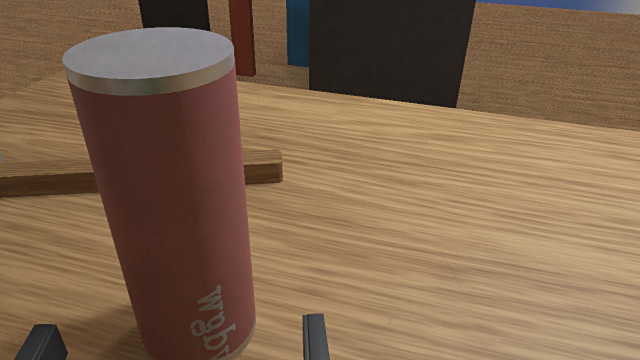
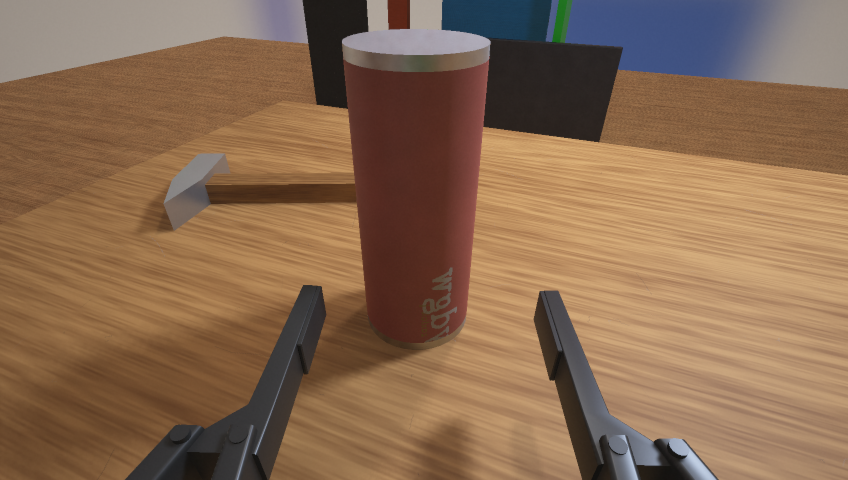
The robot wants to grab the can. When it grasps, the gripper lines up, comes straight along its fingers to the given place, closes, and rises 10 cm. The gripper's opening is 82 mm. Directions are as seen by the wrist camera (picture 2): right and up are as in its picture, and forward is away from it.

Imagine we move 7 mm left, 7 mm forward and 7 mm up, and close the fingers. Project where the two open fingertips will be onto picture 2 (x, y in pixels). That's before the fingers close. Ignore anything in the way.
[310, 281] and [513, 285]

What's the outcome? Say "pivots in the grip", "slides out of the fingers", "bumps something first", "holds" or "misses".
misses

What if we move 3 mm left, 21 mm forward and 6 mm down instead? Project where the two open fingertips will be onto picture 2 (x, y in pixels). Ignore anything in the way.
[330, 306] and [517, 310]

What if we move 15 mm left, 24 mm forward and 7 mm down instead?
[304, 307] and [488, 311]
